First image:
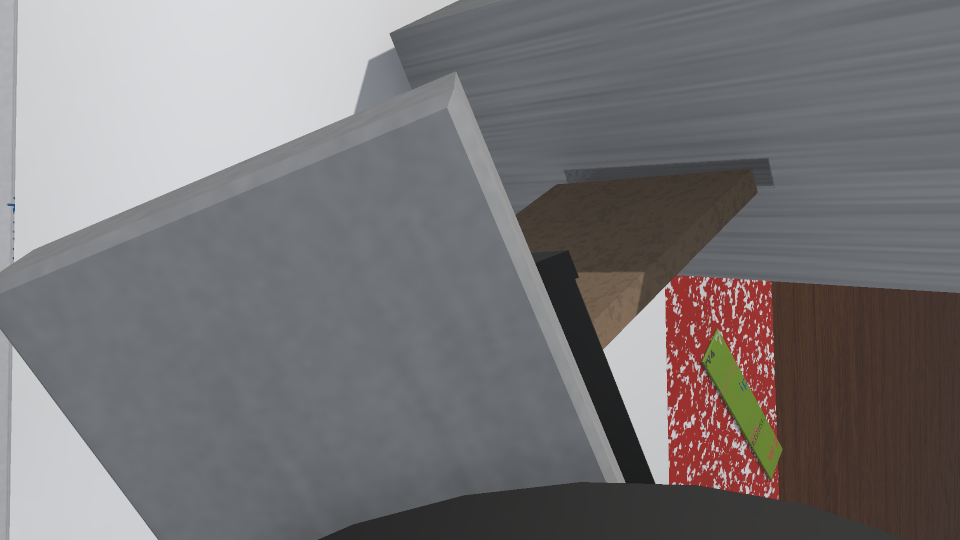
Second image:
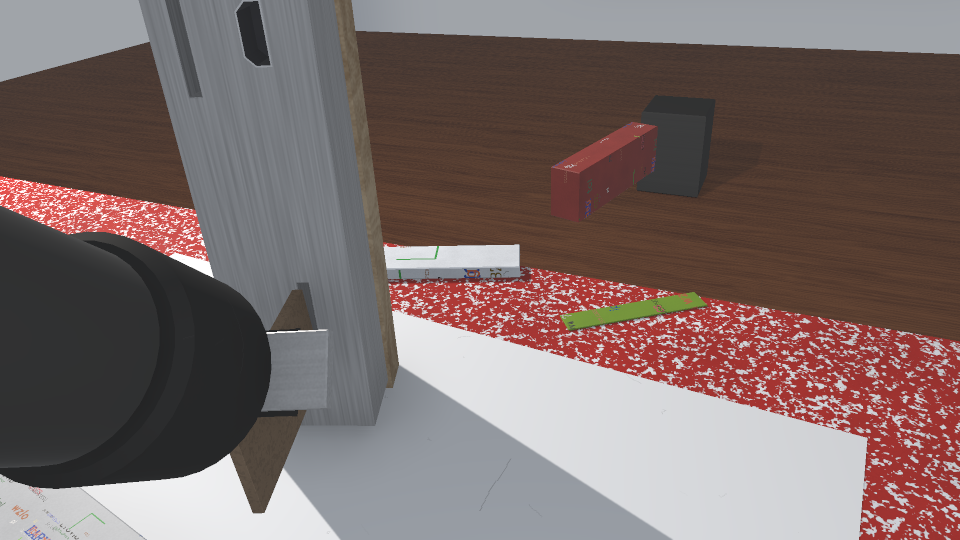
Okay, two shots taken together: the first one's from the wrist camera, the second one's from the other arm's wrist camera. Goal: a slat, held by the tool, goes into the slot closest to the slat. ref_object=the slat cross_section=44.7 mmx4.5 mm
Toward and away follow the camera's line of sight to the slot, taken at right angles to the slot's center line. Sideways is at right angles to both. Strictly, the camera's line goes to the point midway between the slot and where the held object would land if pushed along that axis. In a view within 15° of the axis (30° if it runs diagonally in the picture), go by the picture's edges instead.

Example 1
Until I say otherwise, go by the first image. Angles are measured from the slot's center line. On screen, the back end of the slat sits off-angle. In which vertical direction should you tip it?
Down
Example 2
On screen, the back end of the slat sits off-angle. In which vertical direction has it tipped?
Up
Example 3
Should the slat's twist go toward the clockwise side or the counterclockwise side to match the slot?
clockwise
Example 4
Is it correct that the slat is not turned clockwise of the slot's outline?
Yes
